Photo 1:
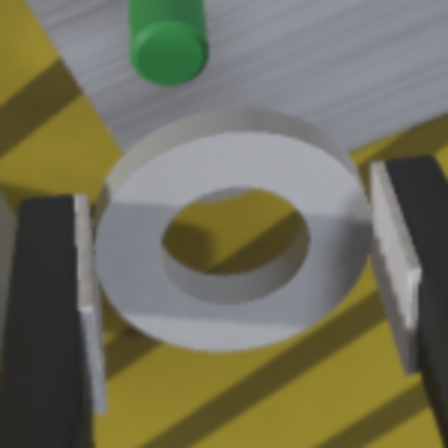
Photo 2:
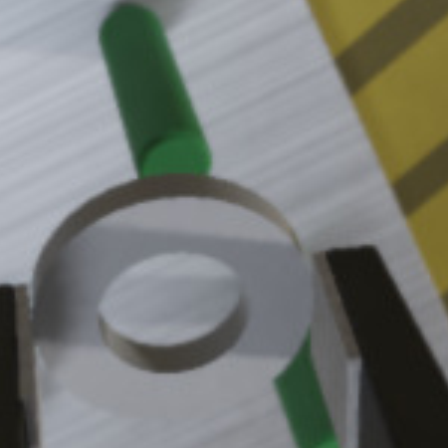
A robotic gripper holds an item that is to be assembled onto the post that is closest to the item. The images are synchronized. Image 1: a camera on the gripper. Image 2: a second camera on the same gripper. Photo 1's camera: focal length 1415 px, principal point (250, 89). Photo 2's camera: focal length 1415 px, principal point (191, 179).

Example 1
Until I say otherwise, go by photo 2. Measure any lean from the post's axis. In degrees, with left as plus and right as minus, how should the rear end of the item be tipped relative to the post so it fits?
-3°
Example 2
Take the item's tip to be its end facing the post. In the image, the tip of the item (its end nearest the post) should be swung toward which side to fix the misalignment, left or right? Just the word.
left
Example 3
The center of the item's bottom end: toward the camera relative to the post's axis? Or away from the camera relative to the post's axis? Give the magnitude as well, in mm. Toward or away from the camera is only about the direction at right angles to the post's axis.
3.0 mm toward
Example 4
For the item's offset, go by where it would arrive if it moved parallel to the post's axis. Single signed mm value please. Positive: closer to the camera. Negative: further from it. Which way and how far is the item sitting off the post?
3.0
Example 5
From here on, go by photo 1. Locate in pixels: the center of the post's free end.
(169, 57)
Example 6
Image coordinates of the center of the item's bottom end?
(230, 219)
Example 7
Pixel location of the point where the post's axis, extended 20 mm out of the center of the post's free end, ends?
(177, 171)
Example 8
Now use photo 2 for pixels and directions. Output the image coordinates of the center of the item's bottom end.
(169, 287)
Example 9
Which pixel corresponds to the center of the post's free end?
(175, 167)
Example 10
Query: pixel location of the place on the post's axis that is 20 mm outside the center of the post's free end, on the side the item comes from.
(208, 266)
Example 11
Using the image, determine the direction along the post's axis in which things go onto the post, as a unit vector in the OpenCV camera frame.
[-0.18, -0.51, 0.84]
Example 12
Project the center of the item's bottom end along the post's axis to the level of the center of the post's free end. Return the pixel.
(132, 157)
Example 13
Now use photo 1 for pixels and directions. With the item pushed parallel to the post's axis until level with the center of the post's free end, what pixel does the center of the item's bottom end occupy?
(214, 70)
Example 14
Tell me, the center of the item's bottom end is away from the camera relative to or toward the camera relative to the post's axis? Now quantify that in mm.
2.1 mm away
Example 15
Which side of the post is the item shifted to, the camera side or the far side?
The far side, 2.1 mm.
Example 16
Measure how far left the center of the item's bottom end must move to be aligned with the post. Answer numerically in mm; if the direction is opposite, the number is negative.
4.8
